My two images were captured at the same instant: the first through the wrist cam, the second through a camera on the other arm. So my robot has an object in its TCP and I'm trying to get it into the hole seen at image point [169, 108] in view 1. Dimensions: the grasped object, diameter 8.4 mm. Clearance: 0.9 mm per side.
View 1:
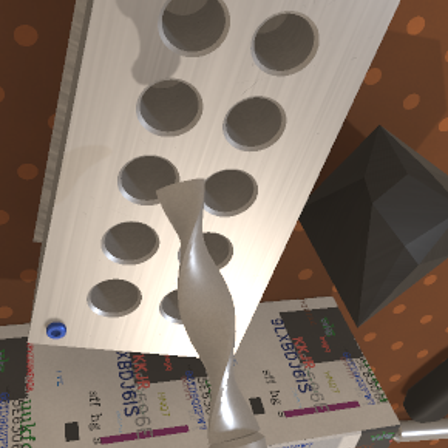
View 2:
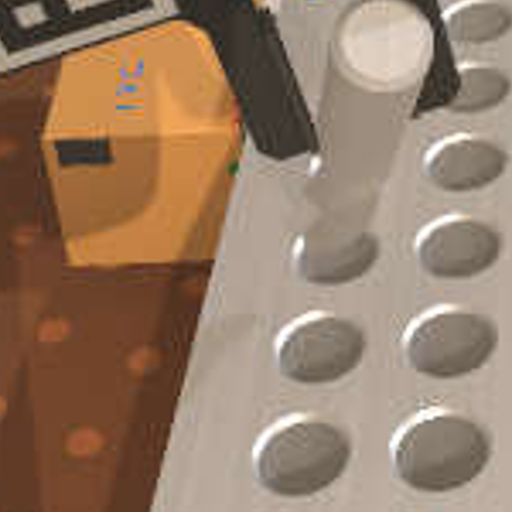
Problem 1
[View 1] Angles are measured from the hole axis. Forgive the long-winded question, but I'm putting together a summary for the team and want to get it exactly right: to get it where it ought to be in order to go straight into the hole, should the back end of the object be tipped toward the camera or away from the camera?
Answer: Toward
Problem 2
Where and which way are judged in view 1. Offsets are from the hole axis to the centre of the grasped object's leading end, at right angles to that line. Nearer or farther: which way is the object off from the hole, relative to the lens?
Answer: Farther
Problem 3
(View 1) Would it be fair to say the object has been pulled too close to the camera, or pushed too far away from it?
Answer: pushed
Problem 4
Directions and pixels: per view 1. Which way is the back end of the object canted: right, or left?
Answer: It's canted right.
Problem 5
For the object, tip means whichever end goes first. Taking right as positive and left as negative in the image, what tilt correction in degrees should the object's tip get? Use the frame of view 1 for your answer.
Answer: 3°
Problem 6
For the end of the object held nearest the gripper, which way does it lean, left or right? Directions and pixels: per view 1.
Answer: right
